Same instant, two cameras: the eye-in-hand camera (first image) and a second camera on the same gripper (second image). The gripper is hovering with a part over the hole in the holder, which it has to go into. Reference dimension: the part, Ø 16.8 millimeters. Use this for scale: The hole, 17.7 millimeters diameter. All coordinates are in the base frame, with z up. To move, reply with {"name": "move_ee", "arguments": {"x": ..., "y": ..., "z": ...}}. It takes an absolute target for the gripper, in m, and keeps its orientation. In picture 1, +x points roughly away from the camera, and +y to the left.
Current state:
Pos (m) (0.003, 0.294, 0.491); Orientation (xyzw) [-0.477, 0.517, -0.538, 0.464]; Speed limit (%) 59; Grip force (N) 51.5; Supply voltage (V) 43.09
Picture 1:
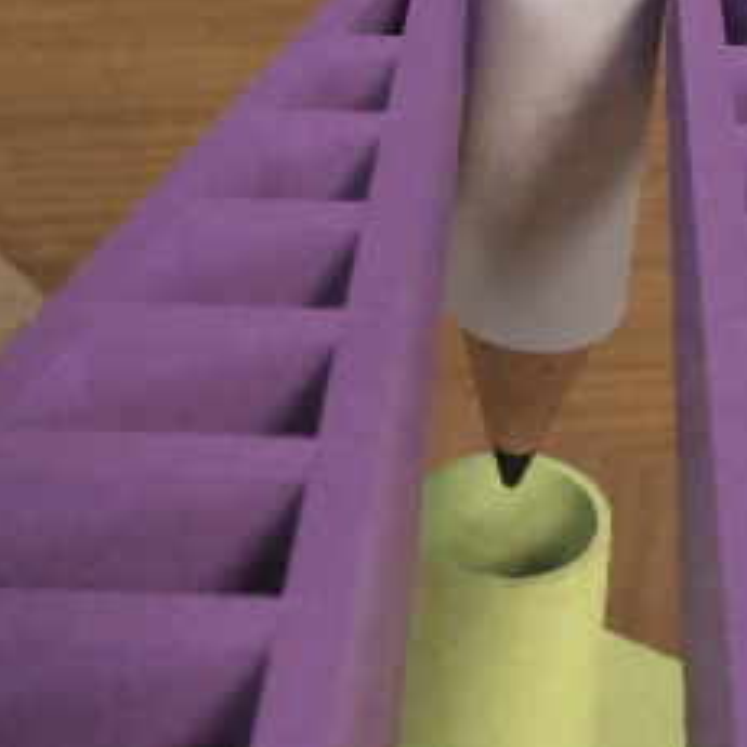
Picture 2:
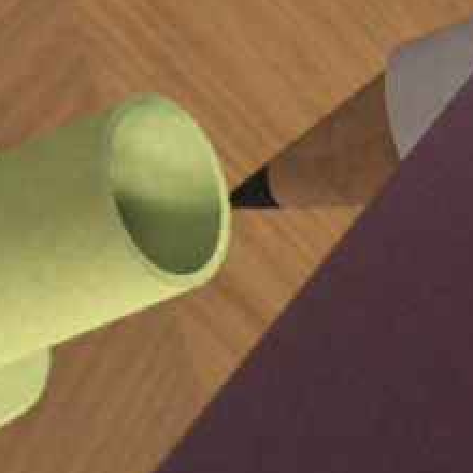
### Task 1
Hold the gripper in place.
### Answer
{"name": "move_ee", "arguments": {"x": 0.003, "y": 0.294, "z": 0.491}}

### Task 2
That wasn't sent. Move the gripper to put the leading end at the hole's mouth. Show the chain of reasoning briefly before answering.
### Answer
Now at (0.003, 0.294, 0.491)
Move by (0.008, -0.001, -0.010)
x: 0.003 + 0.008 = 0.011
y: 0.294 - 0.001 = 0.293
z: 0.491 - 0.010 = 0.481
So: {"name": "move_ee", "arguments": {"x": 0.011, "y": 0.293, "z": 0.481}}

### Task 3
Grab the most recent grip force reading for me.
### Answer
51.5 N
